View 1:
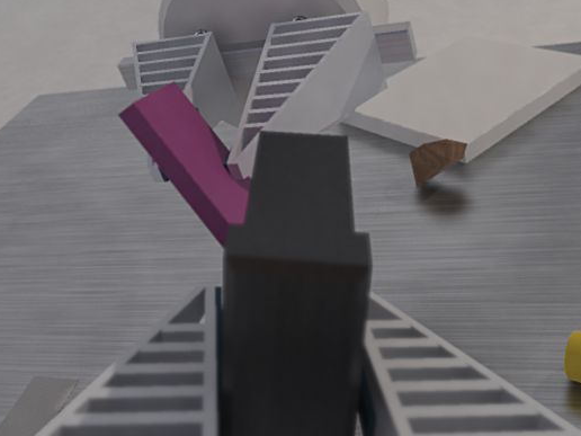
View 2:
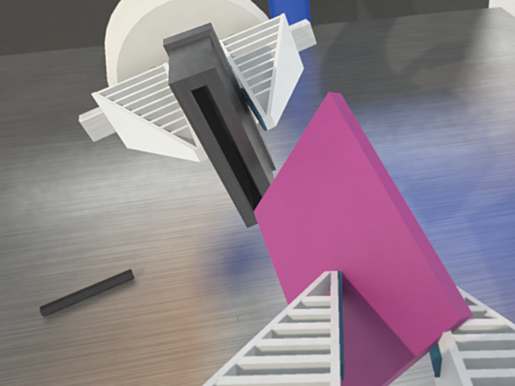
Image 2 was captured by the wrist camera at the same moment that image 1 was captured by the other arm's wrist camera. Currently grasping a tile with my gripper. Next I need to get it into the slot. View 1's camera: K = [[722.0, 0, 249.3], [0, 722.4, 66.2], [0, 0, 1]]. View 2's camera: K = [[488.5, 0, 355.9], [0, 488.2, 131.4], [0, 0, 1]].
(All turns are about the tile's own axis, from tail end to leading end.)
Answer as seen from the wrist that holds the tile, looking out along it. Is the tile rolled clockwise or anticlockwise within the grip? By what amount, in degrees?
31° clockwise

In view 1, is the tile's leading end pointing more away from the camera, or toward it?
toward
